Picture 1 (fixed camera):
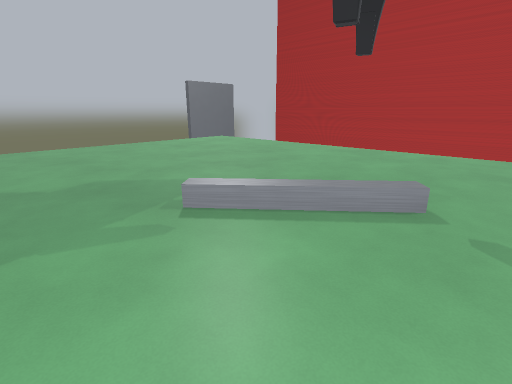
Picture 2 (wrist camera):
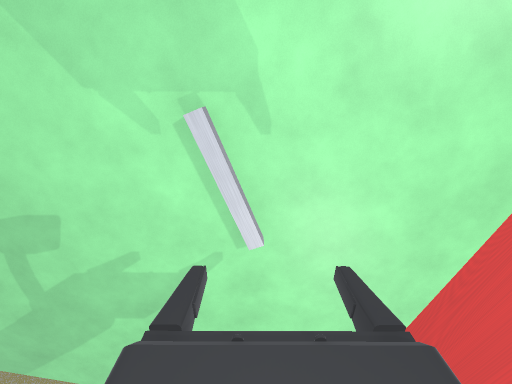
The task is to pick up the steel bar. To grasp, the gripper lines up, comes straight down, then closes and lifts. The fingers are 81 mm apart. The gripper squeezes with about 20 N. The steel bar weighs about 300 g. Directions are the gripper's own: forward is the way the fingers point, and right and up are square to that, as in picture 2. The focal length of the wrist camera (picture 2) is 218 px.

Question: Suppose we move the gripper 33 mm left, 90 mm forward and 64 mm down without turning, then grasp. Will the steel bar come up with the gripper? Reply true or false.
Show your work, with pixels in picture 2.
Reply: Open fingertips: [199, 255] and [270, 256]
Their height above the table: 8 mm
Way in: clear.
Between the pads: nothing. They close 8 mm to the side of it.
Answer: false

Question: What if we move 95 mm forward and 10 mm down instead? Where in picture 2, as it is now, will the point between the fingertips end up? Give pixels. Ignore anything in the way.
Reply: [264, 212]

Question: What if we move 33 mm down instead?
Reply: [269, 308]

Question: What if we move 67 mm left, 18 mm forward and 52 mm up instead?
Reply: [162, 184]

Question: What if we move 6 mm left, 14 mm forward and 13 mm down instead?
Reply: [261, 271]

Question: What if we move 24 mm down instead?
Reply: [269, 298]

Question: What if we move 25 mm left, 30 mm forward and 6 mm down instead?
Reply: [235, 249]

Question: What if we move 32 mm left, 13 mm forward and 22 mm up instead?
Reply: [220, 231]

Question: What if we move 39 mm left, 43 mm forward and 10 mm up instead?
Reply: [219, 222]
